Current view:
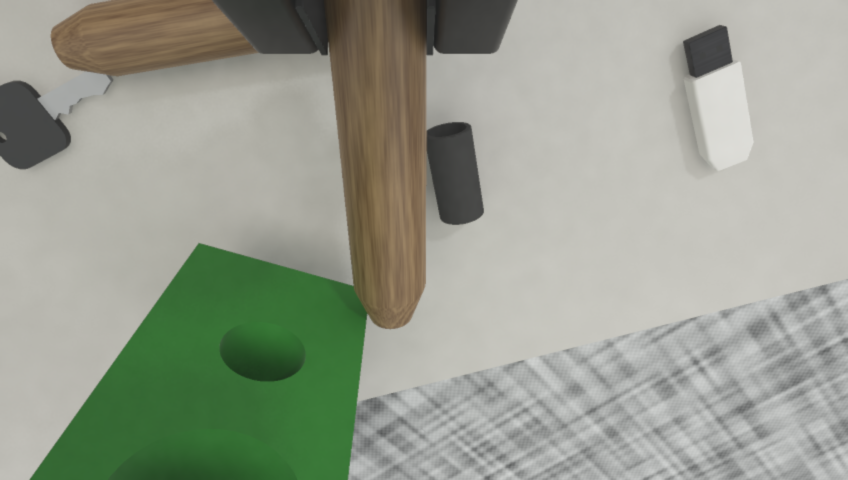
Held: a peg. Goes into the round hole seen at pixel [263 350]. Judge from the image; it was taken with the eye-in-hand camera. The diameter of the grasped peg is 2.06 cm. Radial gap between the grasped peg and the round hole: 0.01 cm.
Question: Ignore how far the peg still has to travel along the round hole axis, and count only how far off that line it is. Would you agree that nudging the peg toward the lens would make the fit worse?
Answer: No

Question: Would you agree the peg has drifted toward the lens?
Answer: No

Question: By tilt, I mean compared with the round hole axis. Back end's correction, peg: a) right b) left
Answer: a

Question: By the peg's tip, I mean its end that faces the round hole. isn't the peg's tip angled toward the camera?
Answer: no

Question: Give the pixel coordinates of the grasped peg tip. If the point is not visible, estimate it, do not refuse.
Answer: (391, 313)

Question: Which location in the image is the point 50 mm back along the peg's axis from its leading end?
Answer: (383, 164)

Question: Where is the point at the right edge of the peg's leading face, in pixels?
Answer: (412, 315)

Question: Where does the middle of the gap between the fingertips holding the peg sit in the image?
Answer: (377, 12)

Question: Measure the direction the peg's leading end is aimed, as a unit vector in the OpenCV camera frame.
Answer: [0.00, 0.81, 0.59]

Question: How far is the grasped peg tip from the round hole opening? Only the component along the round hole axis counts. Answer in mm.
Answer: 2.4 mm

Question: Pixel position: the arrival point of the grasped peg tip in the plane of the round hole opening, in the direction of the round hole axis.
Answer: (388, 319)

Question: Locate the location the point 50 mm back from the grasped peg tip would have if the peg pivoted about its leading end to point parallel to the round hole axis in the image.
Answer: (451, 163)
